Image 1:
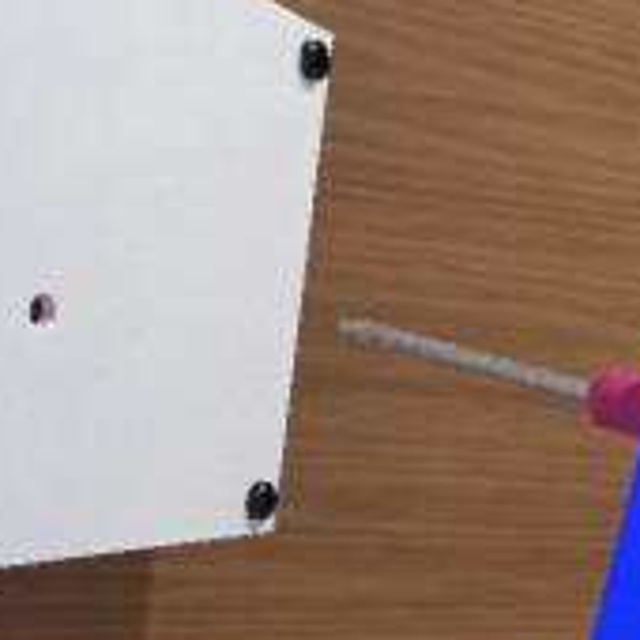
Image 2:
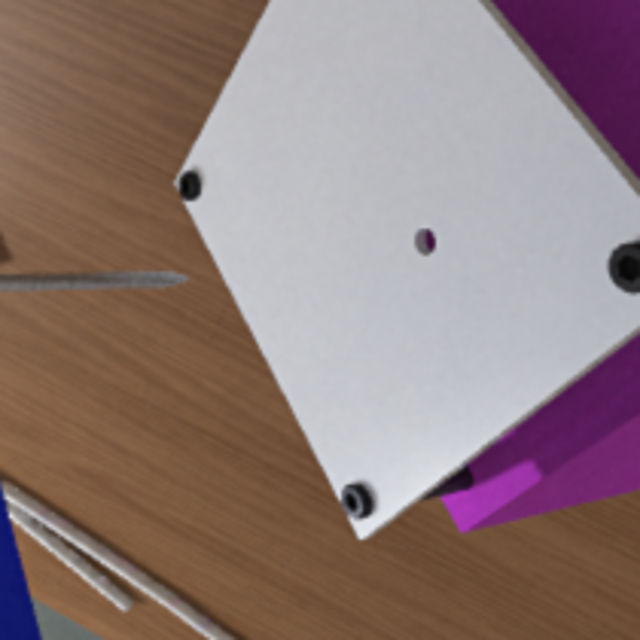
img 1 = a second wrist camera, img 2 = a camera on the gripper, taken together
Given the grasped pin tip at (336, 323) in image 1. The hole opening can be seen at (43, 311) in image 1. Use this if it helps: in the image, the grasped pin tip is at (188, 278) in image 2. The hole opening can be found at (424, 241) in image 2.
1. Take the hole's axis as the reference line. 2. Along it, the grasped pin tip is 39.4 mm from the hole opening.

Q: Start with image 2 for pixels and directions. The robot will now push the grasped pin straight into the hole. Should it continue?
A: No. Tilt the grasped pin's back end 7° toward the bottom of the picture and 4° away from the viewer, pivoting on its tip. Move the grasped pin 3.9 mm toward the viewer. Then slide it straight in.
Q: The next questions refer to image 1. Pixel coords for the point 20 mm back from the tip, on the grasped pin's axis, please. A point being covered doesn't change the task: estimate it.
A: (492, 366)
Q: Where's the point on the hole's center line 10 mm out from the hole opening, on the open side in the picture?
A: (110, 321)
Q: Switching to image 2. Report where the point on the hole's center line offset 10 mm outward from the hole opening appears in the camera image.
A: (371, 249)
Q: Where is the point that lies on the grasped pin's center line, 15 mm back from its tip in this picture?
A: (100, 280)
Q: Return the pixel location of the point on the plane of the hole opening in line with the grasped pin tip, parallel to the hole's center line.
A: (406, 244)
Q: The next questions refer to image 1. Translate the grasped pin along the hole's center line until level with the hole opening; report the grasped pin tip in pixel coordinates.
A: (58, 286)
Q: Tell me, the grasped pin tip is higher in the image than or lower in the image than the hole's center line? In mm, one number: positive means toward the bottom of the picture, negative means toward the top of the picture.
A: -3.4
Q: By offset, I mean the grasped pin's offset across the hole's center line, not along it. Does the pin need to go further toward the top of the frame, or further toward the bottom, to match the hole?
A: Further toward the bottom
